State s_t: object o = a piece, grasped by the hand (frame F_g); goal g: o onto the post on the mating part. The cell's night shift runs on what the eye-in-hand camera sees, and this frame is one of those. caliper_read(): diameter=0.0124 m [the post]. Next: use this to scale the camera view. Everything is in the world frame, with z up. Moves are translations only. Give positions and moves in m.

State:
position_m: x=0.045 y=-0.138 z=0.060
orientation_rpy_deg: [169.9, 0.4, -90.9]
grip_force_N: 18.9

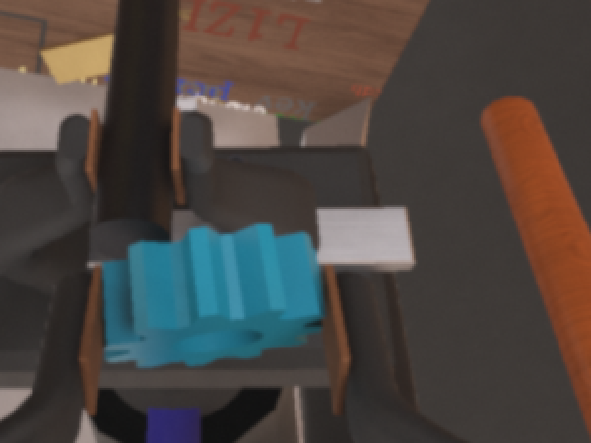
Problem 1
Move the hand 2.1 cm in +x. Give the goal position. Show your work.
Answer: Now at x=0.045 y=-0.138 z=0.060
Move by x=0.021 y=0.000 z=0.000
x: 0.045 + 0.021 = 0.066
y: -0.138 + 0.000 = -0.138
z: 0.060 + 0.000 = 0.060
So: x=0.066 y=-0.138 z=0.060
